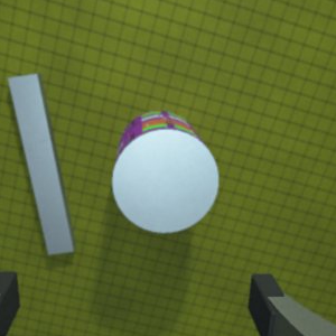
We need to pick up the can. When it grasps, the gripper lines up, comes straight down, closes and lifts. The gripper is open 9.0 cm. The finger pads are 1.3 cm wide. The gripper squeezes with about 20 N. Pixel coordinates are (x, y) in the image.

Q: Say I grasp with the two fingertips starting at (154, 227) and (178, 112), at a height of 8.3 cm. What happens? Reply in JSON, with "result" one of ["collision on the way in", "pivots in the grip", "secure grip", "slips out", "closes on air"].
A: {"result": "secure grip"}
